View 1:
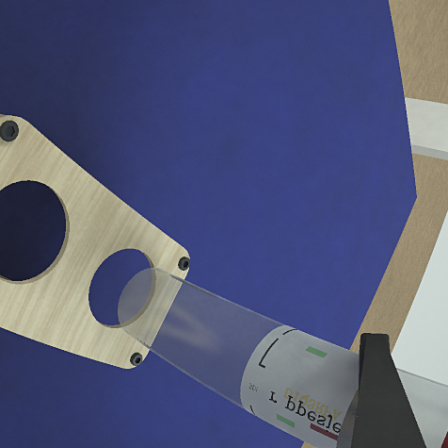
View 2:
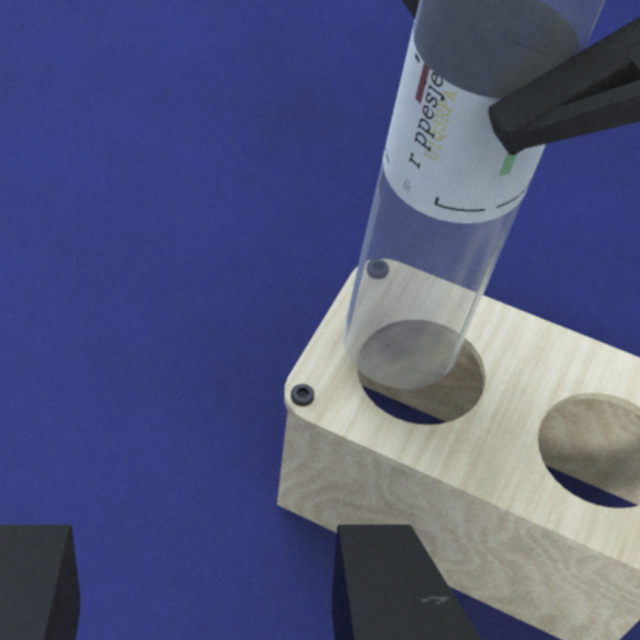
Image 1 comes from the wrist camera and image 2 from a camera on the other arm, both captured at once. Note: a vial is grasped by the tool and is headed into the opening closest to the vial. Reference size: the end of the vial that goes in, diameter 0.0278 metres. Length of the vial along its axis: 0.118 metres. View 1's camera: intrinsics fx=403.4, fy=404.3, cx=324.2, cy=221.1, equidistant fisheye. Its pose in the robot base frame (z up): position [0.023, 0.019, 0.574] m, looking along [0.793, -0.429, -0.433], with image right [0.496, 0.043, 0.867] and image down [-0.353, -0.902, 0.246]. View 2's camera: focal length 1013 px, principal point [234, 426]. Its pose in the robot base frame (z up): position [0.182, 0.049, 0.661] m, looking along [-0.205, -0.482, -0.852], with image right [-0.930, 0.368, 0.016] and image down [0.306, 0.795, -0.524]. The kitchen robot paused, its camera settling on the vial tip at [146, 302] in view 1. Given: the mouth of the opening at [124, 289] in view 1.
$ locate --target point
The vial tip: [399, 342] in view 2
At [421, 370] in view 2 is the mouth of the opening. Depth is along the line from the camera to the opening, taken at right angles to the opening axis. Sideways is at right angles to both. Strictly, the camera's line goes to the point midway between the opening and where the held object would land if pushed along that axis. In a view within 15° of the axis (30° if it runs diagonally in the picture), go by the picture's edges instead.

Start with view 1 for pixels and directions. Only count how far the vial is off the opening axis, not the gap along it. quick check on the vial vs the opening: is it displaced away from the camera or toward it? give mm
away from the camera, 7 mm
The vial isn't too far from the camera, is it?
Yes, it is.
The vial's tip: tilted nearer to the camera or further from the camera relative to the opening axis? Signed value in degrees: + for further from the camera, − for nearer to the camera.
2
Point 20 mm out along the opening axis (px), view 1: [157, 310]
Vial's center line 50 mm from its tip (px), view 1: [249, 359]
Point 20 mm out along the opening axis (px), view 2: [436, 320]
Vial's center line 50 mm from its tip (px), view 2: [446, 197]
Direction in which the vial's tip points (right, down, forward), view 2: [-0.04, 0.50, 0.87]
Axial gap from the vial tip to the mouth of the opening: 0.007 m
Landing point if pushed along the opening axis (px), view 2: [395, 359]
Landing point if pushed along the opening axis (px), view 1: [135, 295]
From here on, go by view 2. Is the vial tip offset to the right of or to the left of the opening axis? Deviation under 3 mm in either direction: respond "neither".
Left
